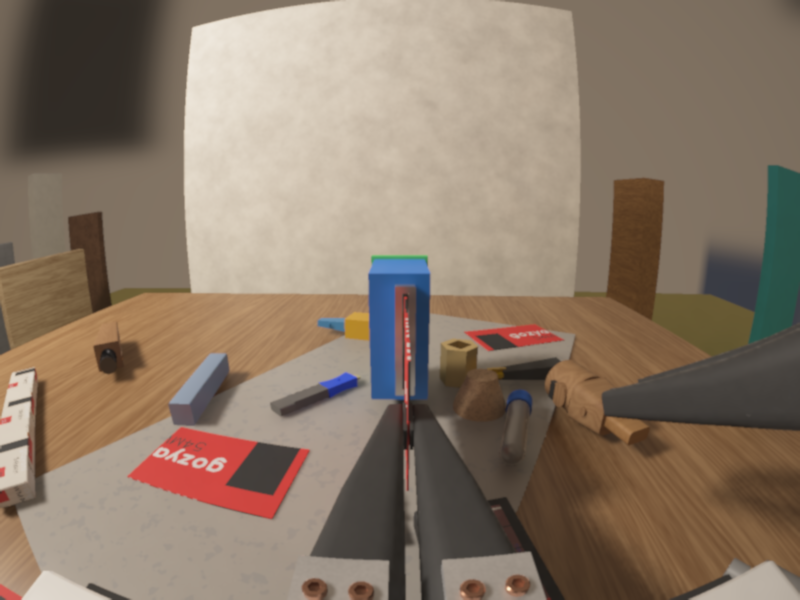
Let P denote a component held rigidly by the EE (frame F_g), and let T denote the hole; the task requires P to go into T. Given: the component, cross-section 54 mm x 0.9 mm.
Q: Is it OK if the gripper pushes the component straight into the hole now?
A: Yes. It's lined up and straight, so slide it straight in.
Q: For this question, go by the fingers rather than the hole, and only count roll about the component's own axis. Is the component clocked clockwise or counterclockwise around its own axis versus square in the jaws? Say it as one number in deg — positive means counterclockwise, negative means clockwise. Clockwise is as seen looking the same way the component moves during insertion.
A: 0
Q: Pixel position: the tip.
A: (405, 345)
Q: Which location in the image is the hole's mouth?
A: (405, 343)
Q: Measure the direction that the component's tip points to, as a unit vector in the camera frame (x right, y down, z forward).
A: [0.00, -0.24, 0.97]
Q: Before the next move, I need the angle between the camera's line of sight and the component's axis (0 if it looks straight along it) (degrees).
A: 21 degrees
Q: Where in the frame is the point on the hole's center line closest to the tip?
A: (405, 345)
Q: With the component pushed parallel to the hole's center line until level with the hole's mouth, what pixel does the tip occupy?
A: (405, 343)
